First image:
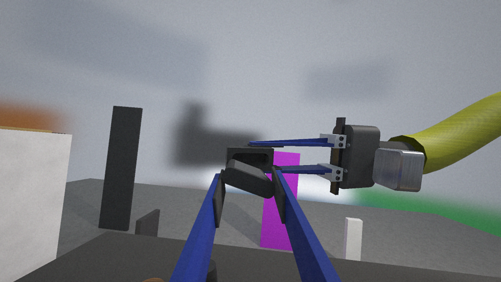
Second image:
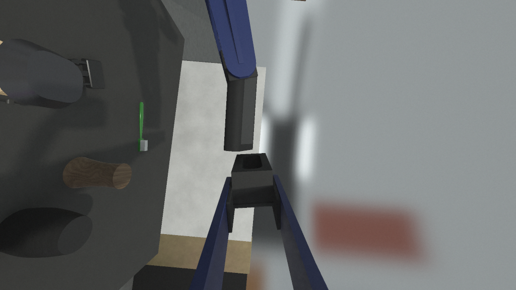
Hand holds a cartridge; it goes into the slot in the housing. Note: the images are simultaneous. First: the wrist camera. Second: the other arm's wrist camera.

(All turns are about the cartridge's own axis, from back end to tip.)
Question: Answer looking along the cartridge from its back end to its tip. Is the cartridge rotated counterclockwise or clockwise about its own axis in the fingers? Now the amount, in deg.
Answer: Clockwise, 24°
